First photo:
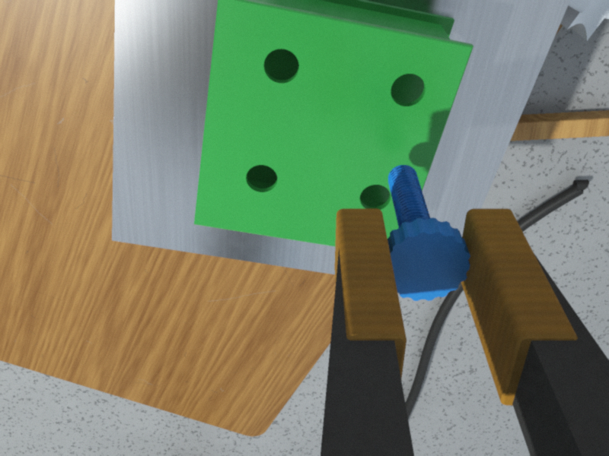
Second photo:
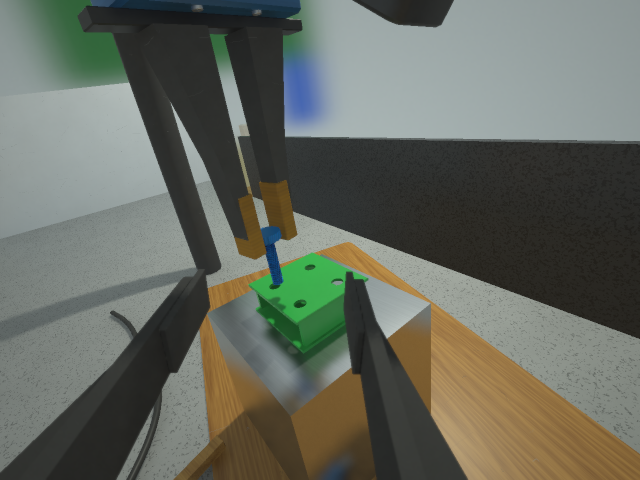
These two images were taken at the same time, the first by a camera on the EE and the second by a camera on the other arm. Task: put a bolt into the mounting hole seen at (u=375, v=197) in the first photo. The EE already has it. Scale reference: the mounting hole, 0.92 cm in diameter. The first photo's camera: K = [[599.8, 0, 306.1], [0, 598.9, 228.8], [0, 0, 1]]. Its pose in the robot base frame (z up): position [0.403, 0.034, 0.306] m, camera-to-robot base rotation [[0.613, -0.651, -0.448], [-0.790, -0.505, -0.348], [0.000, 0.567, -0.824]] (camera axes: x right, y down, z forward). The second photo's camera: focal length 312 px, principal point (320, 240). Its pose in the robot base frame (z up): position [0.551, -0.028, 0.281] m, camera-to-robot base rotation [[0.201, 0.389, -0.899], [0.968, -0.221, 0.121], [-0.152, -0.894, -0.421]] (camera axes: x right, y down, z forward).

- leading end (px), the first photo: (402, 176)
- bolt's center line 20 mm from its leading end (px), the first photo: (412, 217)
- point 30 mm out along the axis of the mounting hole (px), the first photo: (386, 258)
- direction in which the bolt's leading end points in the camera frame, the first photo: [0.00, -0.57, 0.82]
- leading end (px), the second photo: (278, 282)
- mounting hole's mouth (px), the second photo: (274, 285)
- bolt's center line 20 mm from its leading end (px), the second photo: (272, 258)
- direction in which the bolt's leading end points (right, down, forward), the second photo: [0.15, 0.89, 0.42]
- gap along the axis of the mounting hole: 10.8 mm
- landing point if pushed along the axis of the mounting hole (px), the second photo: (281, 294)
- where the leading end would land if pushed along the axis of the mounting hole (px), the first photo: (397, 158)
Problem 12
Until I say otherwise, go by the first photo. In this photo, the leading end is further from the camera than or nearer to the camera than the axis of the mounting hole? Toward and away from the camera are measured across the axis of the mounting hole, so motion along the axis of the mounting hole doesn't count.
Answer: nearer
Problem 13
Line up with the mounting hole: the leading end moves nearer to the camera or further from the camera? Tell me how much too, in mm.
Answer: 11.5 mm further
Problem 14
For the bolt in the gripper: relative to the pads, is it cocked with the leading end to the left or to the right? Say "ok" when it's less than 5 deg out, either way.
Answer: ok
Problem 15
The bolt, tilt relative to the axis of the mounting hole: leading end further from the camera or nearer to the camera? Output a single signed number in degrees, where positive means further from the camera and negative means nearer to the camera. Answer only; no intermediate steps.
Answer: 0.0
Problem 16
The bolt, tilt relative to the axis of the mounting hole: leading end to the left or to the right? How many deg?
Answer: 0.0 deg
